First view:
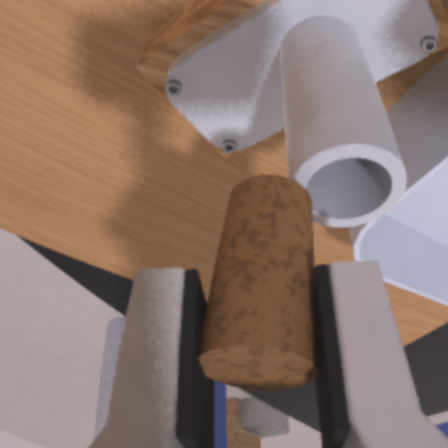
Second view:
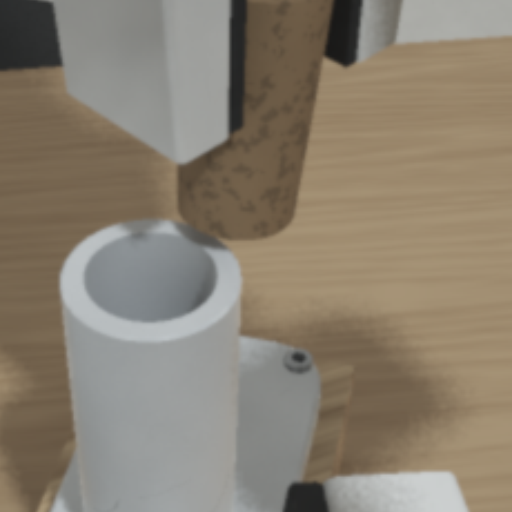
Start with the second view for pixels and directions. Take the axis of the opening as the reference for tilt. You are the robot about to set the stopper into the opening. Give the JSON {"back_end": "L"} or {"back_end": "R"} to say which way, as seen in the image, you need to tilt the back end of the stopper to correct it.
{"back_end": "L"}

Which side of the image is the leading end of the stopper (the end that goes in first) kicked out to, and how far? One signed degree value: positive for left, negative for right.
3.8°

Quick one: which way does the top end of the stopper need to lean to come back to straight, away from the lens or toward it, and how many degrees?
Toward the lens, 4.4°

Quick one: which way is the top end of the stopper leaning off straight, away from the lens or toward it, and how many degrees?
Away from the lens, 4.4°

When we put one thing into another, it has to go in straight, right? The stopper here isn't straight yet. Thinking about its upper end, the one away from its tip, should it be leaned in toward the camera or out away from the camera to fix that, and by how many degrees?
In toward the camera, 4.4 degrees.

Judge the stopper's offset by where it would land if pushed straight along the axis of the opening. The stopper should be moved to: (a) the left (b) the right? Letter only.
a

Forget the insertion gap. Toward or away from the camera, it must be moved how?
Toward the camera

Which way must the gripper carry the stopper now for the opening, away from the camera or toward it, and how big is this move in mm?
Toward the camera, 12 mm.

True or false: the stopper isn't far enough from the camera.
False
